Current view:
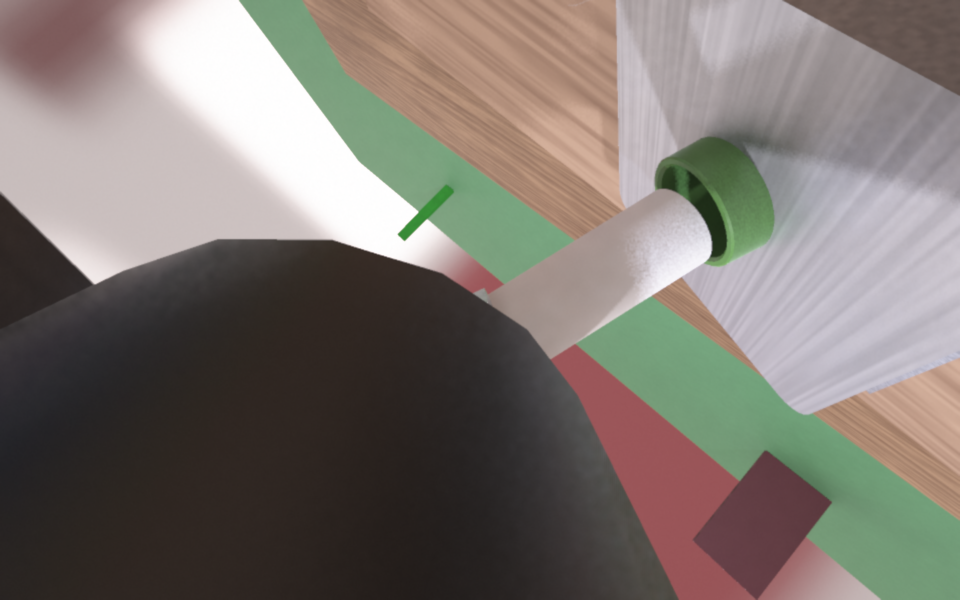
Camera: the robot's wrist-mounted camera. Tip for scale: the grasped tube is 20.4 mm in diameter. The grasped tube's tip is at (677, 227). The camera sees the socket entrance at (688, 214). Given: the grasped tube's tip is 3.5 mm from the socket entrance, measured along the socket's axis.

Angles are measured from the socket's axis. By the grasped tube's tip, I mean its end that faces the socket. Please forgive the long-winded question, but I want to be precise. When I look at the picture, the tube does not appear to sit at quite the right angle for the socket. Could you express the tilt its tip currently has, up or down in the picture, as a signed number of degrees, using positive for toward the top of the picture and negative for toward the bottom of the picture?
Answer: +4°

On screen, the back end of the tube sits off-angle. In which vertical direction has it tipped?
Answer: Down

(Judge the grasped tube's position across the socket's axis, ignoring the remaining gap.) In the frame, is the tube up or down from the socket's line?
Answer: It's down from the line in the frame.

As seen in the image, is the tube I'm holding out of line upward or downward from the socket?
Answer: downward

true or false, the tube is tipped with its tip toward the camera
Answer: false

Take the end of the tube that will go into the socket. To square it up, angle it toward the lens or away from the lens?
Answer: Toward the lens
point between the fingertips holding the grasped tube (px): (479, 342)
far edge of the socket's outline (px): (670, 224)
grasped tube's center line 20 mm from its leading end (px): (607, 271)
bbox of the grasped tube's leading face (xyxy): [647, 189, 711, 263]
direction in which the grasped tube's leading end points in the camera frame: [0.85, -0.53, 0.04]
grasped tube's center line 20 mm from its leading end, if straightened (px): (601, 267)
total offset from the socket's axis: 0.16 cm
